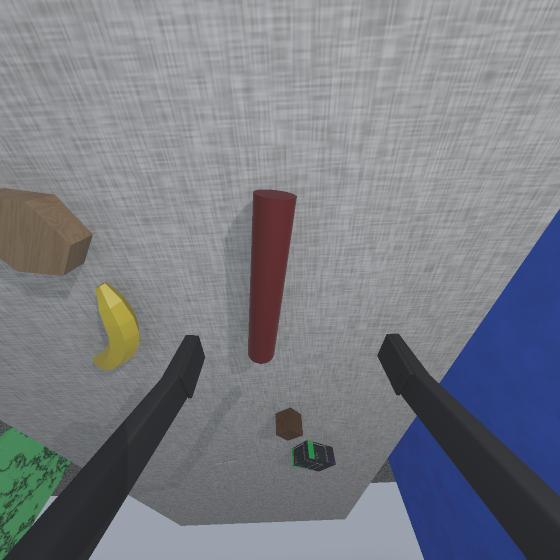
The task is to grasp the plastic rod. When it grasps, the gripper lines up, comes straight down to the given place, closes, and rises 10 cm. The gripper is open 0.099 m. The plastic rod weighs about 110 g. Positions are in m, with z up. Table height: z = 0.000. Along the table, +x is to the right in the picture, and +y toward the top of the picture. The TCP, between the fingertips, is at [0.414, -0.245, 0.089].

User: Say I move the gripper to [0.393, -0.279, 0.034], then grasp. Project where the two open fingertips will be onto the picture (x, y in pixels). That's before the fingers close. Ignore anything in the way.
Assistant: [205, 319] and [319, 319]

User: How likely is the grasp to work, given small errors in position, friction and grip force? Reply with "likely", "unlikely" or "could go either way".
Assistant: unlikely
